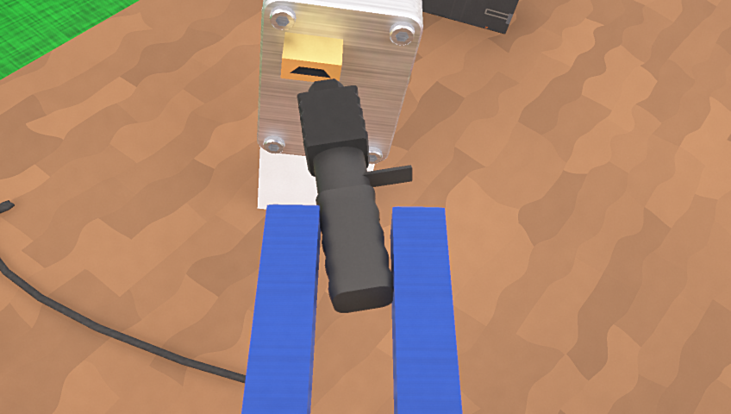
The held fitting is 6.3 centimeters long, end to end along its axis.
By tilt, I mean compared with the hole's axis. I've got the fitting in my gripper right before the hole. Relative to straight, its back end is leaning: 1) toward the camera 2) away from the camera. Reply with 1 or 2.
1
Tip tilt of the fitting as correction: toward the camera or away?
As correction, the tip should be tilted 5° toward the camera.
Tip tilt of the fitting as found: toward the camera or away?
As found, the tip is tilted 5° away from the camera.
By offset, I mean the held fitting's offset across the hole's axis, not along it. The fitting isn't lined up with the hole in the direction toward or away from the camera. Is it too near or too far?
Too near
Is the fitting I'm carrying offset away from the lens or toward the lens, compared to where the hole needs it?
It's offset toward the lens.
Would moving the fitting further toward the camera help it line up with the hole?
No
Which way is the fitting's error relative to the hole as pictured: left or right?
Right
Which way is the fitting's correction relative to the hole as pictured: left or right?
Left
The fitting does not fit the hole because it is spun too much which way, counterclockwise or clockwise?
counterclockwise
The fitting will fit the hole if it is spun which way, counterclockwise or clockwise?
clockwise
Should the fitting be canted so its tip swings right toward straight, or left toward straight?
Right
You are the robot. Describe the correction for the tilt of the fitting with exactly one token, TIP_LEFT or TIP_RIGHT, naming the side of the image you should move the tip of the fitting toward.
TIP_RIGHT
